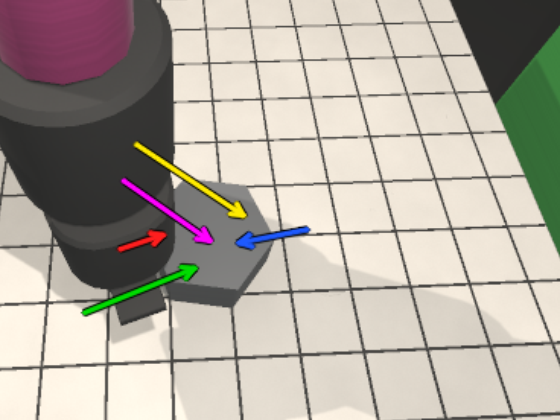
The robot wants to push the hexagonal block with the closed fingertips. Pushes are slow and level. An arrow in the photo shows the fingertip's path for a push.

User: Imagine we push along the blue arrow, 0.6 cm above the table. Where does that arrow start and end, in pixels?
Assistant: From (306, 229) to (239, 242)

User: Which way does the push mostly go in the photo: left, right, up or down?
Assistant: left

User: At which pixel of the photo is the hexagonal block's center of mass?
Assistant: (208, 242)

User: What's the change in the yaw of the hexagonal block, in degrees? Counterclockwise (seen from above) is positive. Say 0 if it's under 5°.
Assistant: 0
